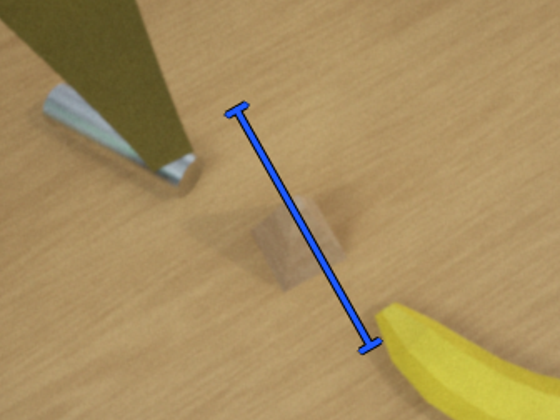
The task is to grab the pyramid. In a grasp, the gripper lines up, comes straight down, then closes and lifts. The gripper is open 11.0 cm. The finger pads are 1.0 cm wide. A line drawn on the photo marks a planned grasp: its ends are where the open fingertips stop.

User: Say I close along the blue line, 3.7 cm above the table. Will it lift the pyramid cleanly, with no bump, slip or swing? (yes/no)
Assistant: yes
